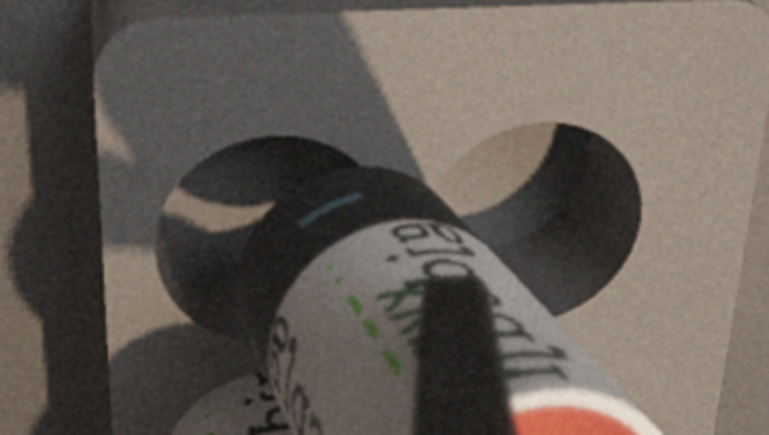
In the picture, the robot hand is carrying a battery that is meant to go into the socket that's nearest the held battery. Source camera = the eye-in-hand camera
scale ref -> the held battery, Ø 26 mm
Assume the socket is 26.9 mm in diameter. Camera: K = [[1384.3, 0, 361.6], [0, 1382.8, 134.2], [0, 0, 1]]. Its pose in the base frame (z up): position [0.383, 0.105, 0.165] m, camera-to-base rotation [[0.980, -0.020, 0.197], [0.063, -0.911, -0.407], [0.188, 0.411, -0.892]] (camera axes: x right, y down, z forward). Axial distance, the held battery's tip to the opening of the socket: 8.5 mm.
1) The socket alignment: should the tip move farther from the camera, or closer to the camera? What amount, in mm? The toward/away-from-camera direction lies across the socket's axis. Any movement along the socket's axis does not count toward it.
Closer, 2.2 mm

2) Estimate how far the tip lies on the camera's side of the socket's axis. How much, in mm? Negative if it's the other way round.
-2.2

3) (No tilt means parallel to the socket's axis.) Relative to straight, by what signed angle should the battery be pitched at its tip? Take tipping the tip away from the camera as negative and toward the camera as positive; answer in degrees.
+4°

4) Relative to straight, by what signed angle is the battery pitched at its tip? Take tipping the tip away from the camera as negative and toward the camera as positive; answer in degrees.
-4°

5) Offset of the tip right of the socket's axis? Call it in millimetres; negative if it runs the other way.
7.2

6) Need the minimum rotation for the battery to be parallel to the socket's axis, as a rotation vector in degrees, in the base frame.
[6, -5, 0]

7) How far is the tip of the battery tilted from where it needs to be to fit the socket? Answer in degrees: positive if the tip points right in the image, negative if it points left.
-7°

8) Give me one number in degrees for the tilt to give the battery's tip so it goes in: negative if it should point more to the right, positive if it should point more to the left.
-7°

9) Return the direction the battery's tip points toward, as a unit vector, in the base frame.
[-0.09, -0.10, -0.99]

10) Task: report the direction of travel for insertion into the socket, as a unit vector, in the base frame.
[0.00, 0.00, -1.00]
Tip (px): (351, 276)
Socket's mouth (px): (273, 242)
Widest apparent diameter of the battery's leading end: 237 px
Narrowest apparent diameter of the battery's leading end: 206 px
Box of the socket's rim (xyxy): [155, 135, 388, 343]
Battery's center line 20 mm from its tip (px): (409, 361)
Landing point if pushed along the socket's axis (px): (338, 239)
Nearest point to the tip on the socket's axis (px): (284, 280)
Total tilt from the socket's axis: 8°
